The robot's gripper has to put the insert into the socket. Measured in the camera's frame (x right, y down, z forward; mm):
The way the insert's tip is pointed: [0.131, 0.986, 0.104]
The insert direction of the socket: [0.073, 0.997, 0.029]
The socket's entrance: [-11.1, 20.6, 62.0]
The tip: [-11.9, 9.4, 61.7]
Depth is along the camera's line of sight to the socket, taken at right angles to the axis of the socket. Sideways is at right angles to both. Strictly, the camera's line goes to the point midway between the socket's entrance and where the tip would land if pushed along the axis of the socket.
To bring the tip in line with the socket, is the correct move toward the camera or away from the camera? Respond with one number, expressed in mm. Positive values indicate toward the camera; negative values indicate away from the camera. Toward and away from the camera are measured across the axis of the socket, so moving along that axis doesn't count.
0

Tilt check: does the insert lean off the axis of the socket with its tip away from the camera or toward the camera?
Away

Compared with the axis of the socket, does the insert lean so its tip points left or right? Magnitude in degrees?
Right, 4.1 degrees
